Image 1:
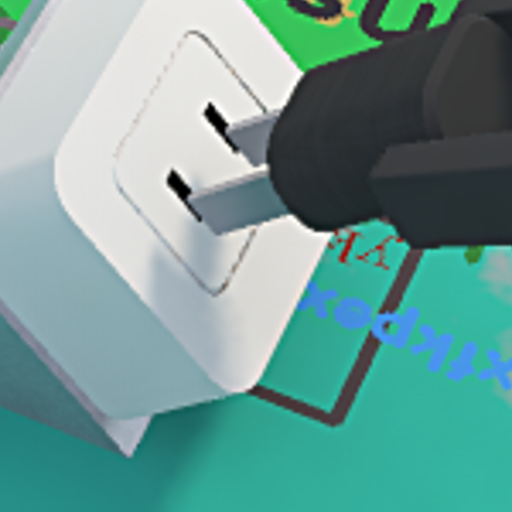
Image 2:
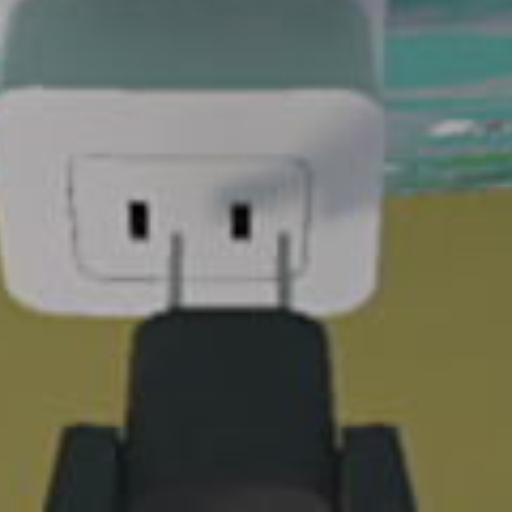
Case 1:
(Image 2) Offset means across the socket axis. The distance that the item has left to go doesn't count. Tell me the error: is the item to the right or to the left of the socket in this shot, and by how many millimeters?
To the right, 5 millimeters
